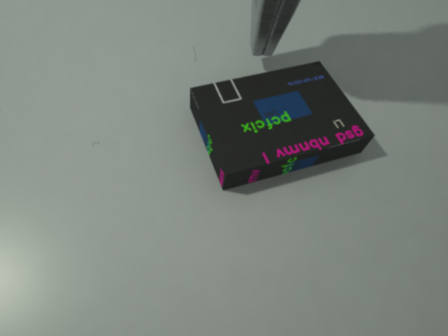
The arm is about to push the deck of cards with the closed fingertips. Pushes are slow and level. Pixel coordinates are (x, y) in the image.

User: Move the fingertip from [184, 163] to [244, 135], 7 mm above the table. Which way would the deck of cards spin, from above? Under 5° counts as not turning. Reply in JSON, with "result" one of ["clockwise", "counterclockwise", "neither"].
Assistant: {"result": "neither"}
